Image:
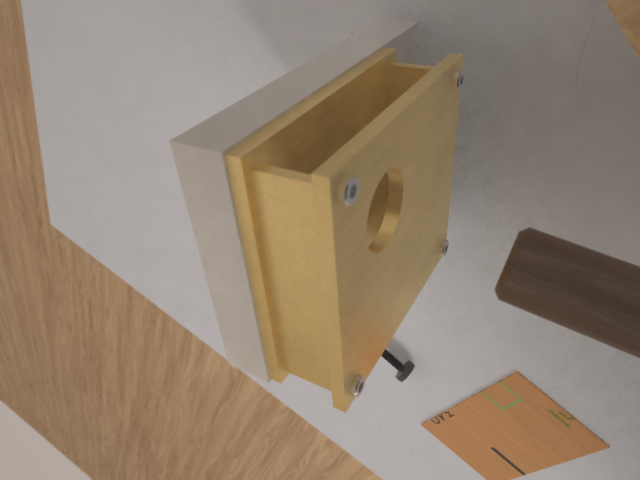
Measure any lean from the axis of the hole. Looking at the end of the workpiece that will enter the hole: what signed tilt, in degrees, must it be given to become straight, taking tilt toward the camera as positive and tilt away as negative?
-6.0°

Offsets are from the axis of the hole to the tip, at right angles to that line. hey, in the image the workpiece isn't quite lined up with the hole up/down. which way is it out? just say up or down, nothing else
down

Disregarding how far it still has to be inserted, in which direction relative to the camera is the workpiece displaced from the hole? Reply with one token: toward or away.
away

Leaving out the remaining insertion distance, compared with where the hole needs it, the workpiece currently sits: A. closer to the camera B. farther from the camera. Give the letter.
B

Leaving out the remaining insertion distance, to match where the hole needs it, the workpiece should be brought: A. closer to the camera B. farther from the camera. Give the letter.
A

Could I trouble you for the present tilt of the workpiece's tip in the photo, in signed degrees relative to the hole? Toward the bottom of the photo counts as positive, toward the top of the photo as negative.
-7.0°
